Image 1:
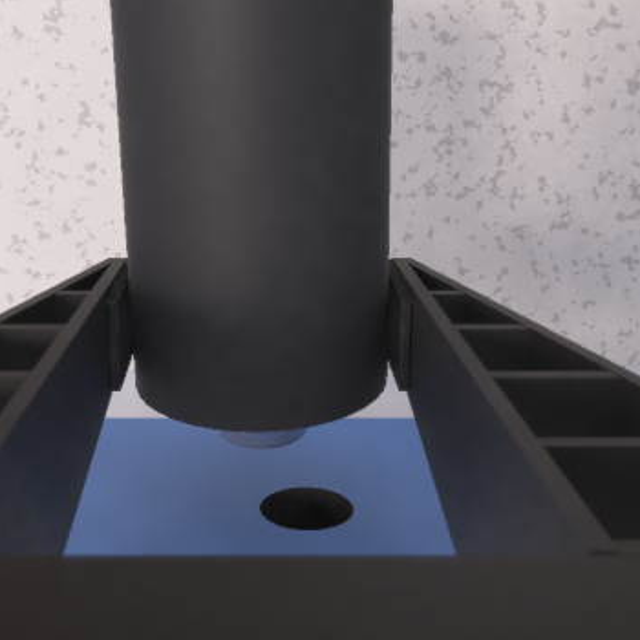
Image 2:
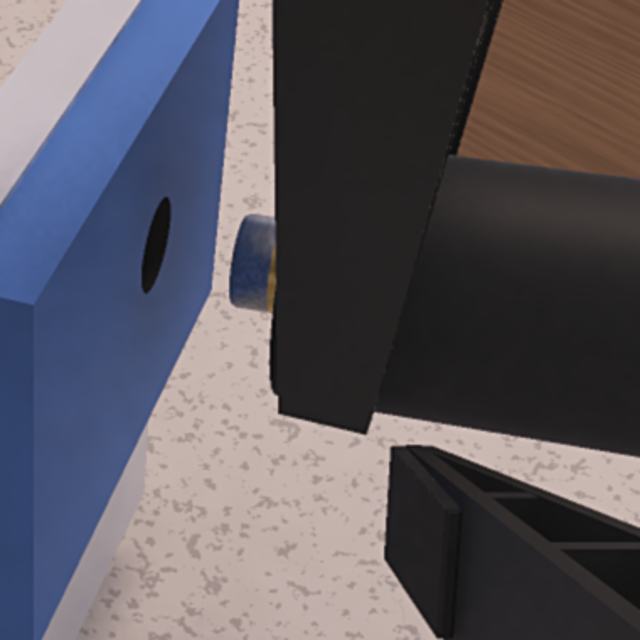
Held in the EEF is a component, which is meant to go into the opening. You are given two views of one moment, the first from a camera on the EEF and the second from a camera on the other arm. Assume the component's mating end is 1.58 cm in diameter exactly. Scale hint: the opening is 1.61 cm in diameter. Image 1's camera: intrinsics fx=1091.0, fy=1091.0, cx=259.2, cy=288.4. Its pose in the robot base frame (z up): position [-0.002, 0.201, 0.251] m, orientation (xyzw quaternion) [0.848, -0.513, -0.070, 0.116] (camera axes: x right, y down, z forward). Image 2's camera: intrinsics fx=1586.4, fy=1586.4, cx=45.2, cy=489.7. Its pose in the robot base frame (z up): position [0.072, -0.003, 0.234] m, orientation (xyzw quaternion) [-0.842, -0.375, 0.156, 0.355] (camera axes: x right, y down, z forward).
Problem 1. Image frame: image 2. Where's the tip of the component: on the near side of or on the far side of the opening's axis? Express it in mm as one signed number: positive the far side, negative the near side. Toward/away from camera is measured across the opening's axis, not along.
9.0
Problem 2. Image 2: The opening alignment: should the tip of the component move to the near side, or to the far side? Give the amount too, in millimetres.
9.0 mm to the near side
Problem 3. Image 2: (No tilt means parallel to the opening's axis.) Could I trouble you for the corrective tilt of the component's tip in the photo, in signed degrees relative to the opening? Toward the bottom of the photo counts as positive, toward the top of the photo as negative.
-4°
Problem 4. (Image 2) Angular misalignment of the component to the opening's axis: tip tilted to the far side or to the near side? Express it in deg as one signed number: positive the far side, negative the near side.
1
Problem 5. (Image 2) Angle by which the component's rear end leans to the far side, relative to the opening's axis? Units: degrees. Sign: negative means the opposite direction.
-1
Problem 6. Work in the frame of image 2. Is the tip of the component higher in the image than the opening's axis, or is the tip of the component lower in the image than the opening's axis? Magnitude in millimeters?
0.5 mm higher
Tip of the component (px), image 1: [262, 428]
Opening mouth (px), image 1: [306, 508]
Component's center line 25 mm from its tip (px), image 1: [259, 292]
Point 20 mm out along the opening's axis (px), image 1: [308, 398]
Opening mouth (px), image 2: [156, 245]
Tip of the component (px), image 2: [239, 260]
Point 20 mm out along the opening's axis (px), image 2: [275, 271]
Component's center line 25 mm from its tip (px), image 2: [389, 282]
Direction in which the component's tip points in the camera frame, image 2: [-0.94, -0.18, 0.27]
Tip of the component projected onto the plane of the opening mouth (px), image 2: [168, 244]
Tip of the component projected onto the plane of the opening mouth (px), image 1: [262, 495]
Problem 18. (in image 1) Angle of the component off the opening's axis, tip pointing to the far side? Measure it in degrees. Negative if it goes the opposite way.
4
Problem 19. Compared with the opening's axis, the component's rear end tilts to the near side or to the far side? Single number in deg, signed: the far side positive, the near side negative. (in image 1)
-4
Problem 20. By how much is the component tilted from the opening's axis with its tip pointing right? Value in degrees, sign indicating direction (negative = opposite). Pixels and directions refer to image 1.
1
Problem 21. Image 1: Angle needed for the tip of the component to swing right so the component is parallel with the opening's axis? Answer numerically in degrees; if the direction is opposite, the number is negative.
-1
